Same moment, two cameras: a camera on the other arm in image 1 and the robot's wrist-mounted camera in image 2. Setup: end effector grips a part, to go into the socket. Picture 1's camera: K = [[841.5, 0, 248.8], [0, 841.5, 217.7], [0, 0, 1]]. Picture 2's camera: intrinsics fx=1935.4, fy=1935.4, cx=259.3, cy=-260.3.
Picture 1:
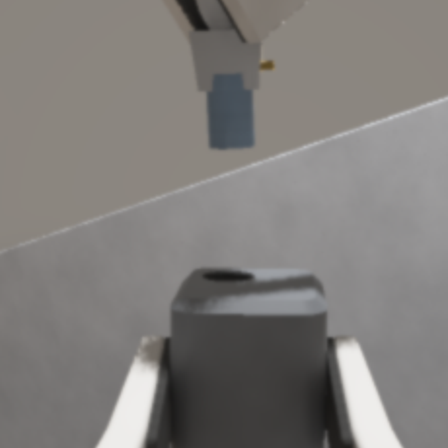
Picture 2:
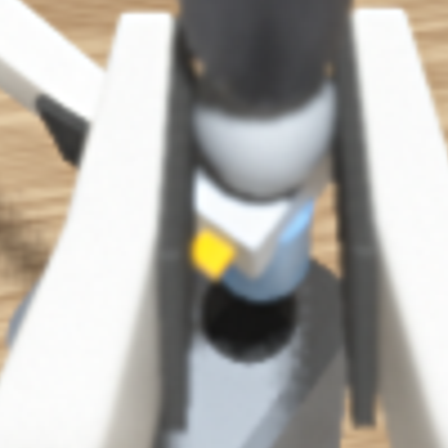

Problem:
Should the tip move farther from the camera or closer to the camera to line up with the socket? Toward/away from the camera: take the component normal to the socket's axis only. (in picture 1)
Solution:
closer

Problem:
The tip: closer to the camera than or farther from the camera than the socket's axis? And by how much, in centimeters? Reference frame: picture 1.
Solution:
farther, 0.22 cm
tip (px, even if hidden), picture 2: [261, 253]

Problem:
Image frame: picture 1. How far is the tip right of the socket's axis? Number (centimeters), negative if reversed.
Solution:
+0.06
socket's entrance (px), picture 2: [248, 313]

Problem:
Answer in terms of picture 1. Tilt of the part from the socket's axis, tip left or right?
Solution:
right

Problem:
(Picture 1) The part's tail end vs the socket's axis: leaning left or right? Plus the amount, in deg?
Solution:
left, 3 degrees

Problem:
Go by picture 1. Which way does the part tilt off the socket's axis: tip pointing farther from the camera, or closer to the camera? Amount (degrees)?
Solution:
farther, 1 degree
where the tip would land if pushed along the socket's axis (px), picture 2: [263, 330]
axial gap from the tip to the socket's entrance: 2.45 cm
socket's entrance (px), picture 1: [228, 276]
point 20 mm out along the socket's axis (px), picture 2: [246, 251]
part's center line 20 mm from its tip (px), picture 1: [227, 40]
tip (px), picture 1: [231, 147]
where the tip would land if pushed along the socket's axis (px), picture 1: [231, 273]
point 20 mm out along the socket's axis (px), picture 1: [228, 172]
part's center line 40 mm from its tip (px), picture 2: [264, 57]

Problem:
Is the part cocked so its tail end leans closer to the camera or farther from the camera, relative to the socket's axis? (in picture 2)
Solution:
farther

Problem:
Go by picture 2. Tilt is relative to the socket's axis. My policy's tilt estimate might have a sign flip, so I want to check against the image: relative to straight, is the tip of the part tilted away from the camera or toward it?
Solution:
The tip is tilted toward the camera.
